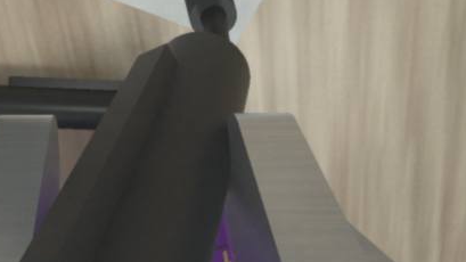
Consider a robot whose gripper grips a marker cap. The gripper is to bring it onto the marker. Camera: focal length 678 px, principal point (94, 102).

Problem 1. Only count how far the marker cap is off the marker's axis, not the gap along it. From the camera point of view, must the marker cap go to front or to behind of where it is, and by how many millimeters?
To behind, 3 mm
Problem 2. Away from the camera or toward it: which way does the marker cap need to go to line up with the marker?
away
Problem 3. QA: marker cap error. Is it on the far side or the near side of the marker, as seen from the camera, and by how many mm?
Near side, 3 mm
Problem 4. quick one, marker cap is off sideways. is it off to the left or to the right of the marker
to the left
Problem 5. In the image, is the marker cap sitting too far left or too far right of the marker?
Left
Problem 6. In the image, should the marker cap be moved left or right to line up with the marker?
Right
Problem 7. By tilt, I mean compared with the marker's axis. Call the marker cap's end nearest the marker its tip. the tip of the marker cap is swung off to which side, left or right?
right
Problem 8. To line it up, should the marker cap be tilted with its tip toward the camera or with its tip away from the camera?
Tilt it 10° with its tip toward the camera.
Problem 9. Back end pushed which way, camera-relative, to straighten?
Away from the camera.
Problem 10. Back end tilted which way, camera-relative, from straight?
Toward the camera.
